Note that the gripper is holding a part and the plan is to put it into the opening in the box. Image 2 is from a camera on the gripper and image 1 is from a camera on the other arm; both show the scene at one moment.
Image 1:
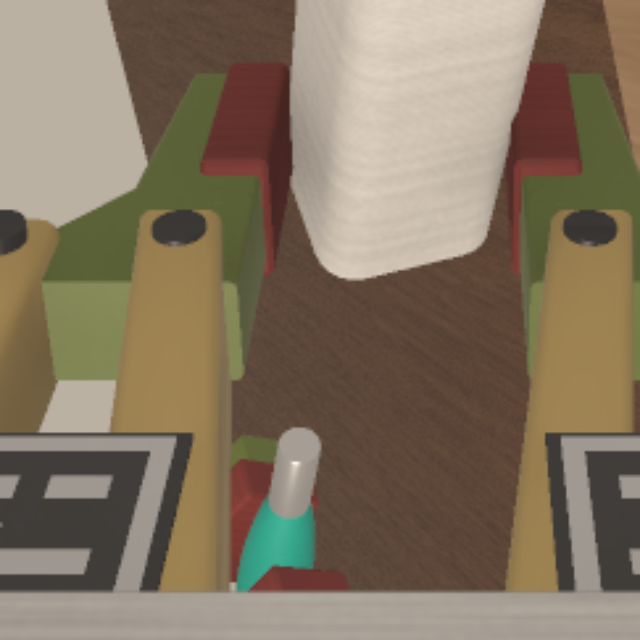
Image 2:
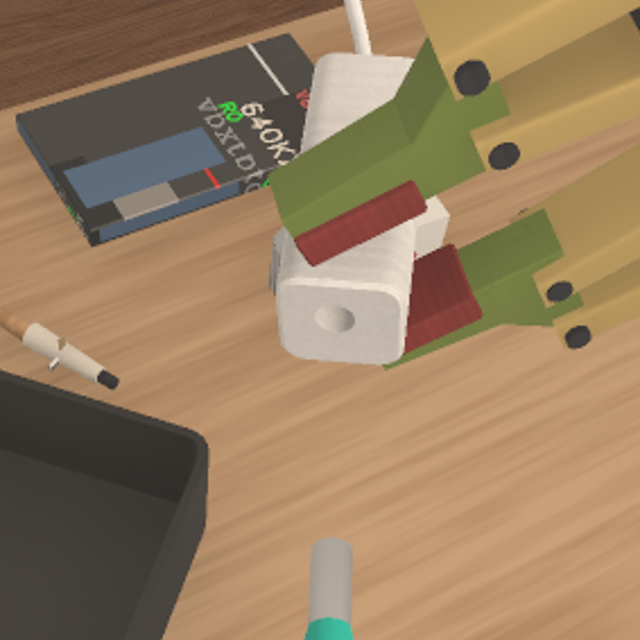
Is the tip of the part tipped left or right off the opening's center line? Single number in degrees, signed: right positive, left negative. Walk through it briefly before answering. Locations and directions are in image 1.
Tip at (299, 445)
20 mm back along its center line: (283, 532)
If it were straight, that would be at (291, 516)
The difference has a component of 6.3 px left
At about 7.38 px/mm, that's 6.3 / 7.38 = 0.9 mm
Its tail end leans asin(0.9 / 20) = 3° that way, so its tip points right
=> 3
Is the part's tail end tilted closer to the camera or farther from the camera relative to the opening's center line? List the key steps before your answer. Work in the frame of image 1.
Tip at (299, 445)
20 mm back along its center line: (283, 532)
If it were straight, that would be at (291, 516)
The difference has a component of 16.7 px closer to the camera
At about 7.23 px/mm, that's 16.7 / 7.23 = 2.3 mm
Its tail end leans asin(2.3 / 20) = 7° that way, so its tip points farther from the camera
=> Closer
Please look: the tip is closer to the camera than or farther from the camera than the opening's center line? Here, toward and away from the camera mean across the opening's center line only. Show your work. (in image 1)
Image 1: tip at (299, 445), opening at (368, 194)
Image 2: tip at (331, 548), opening at (334, 319)
Let g be the gap along the axis, d the offset away from image 1's camera, and s the offset to the right in image 1
s ≈ -4.1 mm
In image 1 it looks 32.3 mm out along the axis: 0.61 g - 0.79 d - 0.02 s = 32.3
In image 2 it looks 29.5 mm out along the axis: 0.77 g + 0.32 d + 0.55 s = 29.5
Solving: g = 44.1 mm, d = -6.8 mm
=> Closer
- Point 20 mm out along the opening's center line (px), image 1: (353, 296)
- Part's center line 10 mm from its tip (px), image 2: (329, 613)
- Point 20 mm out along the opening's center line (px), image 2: (319, 425)
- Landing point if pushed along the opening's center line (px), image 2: (365, 292)
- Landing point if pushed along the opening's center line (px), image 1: (323, 241)
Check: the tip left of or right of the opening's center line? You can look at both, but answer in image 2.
Right
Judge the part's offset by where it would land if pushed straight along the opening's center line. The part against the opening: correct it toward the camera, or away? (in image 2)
away
